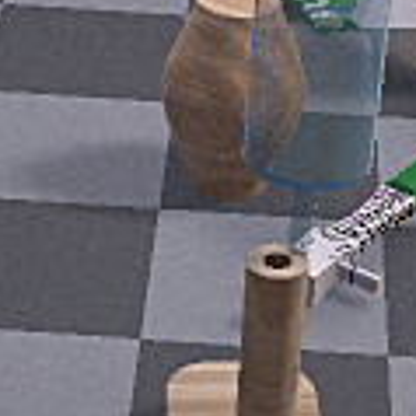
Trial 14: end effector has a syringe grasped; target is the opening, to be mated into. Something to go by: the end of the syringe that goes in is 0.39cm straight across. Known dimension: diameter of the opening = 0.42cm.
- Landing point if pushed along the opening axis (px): (298, 251)

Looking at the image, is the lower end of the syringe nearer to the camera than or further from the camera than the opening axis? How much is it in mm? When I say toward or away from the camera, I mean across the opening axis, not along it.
Further, 2.9 mm
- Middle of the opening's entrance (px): (277, 261)
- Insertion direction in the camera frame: [-0.05, 0.82, 0.57]

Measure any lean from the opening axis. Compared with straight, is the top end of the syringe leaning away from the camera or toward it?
Away

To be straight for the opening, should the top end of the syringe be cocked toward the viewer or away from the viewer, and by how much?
Toward the viewer, 2°
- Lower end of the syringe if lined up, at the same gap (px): (278, 259)

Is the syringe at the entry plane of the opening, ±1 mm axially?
Yes
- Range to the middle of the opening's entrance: 25.4 cm
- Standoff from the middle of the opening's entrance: 0.2 mm
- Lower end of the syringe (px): (298, 250)
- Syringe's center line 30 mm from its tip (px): (317, 62)
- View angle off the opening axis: 57°
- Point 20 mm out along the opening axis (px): (287, 140)
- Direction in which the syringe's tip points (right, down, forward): [-0.06, 0.84, 0.54]
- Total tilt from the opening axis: 2°
